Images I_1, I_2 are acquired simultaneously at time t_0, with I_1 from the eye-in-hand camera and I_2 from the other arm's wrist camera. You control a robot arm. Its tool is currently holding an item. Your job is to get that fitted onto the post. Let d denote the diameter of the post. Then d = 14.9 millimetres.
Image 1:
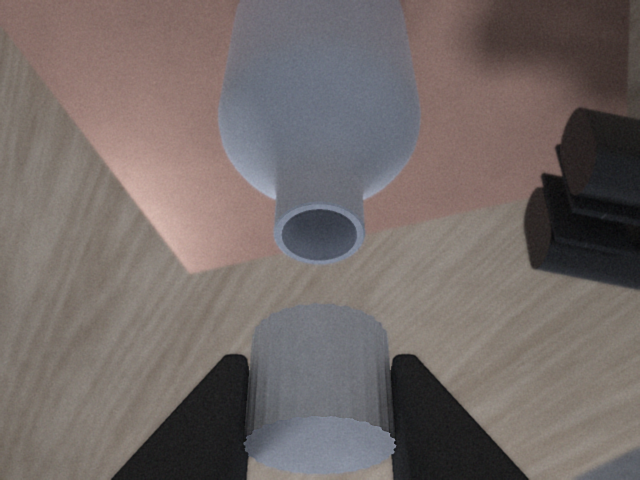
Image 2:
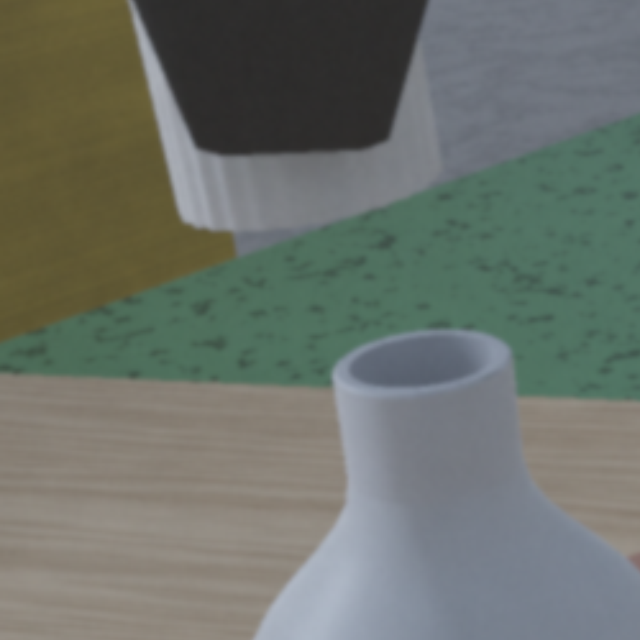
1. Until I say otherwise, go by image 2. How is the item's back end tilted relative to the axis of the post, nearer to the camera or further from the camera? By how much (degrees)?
0.0 degrees
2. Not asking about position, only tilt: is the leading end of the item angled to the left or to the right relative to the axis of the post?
Right
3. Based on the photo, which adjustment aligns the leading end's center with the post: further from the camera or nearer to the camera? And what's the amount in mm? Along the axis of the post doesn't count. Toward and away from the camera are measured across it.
0.2 mm further
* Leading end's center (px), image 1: (320, 340)
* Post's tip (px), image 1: (319, 235)
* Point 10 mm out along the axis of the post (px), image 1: (319, 284)
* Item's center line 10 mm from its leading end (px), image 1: (319, 402)
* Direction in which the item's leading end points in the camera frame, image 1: [0.00, -0.77, 0.64]
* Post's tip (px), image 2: (422, 360)
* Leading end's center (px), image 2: (311, 188)
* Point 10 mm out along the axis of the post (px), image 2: (407, 243)
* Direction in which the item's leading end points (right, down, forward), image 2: [0.14, 0.90, 0.42]
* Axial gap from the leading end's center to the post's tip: 15.5 mm
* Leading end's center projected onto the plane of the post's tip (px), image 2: (339, 372)
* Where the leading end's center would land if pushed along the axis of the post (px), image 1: (320, 263)
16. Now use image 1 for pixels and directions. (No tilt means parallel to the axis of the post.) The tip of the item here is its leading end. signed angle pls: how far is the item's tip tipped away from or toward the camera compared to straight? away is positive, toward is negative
-2.9°
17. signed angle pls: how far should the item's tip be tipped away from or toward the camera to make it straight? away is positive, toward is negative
+2.9°
